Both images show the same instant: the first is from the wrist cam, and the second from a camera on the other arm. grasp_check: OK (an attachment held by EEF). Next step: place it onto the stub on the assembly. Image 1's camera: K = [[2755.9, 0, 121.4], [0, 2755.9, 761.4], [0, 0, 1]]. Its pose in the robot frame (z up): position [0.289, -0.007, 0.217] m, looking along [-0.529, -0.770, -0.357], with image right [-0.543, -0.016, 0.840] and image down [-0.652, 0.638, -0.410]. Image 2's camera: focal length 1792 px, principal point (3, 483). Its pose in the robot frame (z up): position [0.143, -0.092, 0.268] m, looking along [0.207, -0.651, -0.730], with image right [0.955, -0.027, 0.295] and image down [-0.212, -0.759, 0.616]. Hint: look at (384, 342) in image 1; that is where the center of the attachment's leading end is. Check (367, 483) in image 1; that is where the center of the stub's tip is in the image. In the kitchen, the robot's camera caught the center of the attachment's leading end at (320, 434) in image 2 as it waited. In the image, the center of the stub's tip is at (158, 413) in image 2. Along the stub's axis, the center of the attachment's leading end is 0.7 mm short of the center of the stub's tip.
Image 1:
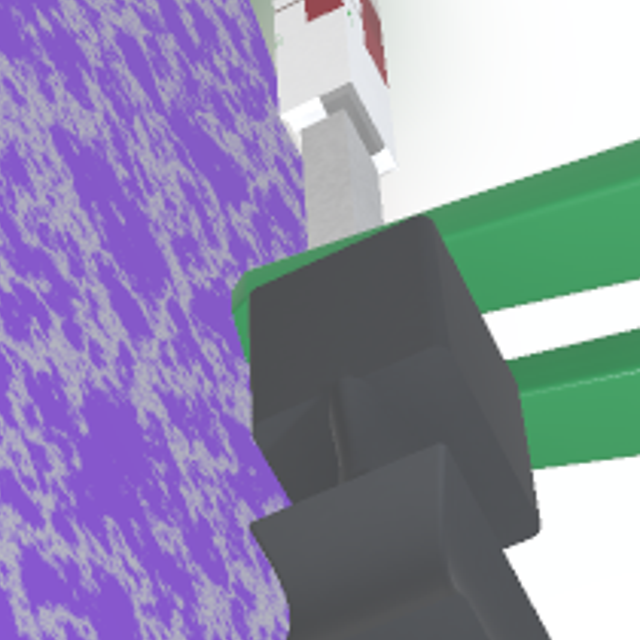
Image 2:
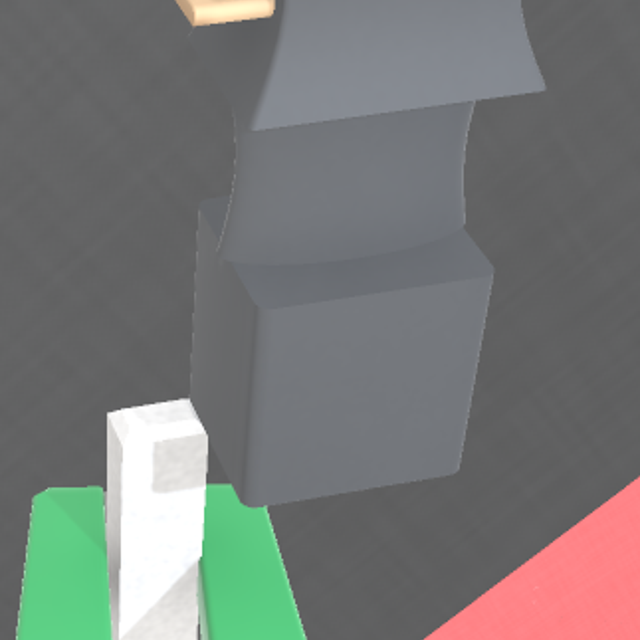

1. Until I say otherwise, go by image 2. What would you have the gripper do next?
Shift the attachment 12.4 mm left and 2.1 mm away from the camera. Then slide it straight on.
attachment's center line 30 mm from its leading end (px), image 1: (409, 591)
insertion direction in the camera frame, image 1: [0.02, -0.64, 0.77]
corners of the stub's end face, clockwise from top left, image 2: (121, 409), (184, 398), (194, 418), (130, 429)
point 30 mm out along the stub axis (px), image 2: (170, 58)
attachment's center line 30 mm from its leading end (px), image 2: (360, 71)
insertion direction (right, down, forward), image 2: [0.03, 0.76, 0.65]
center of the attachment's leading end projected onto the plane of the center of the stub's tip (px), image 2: (319, 441)
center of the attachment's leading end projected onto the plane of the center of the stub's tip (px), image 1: (383, 337)

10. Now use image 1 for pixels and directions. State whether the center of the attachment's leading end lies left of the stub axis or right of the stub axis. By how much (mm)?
right, 2.1 mm

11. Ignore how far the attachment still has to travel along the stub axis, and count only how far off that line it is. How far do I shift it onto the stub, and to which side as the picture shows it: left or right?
2.1 mm to the left
